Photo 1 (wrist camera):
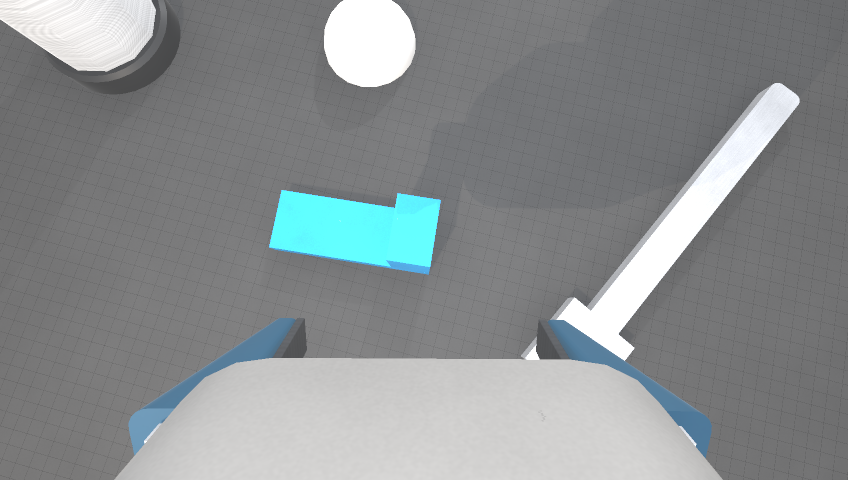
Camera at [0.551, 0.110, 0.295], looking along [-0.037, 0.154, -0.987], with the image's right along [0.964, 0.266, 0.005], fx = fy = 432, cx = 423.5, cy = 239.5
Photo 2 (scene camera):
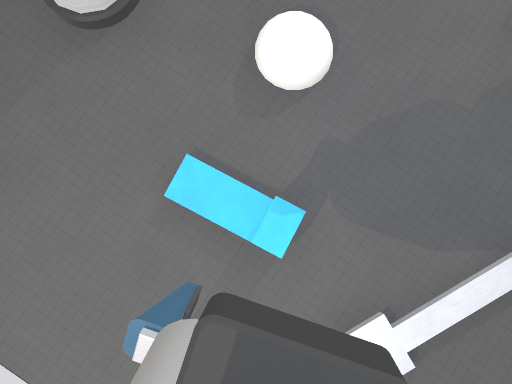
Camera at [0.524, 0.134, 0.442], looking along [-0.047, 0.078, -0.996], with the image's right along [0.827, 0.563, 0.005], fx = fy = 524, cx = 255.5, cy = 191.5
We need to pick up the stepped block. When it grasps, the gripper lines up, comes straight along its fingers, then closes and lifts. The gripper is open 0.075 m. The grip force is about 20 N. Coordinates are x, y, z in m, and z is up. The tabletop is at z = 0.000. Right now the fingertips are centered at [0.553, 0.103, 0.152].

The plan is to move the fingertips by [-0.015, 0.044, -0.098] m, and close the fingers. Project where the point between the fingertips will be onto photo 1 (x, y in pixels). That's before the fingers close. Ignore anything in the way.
[416, 240]

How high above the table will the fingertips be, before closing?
0.053 m

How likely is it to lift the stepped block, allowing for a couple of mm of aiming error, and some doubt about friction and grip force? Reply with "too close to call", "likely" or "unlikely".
too close to call

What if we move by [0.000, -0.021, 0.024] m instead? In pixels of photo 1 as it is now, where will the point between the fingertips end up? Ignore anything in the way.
[400, 418]

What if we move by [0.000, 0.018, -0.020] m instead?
[434, 285]
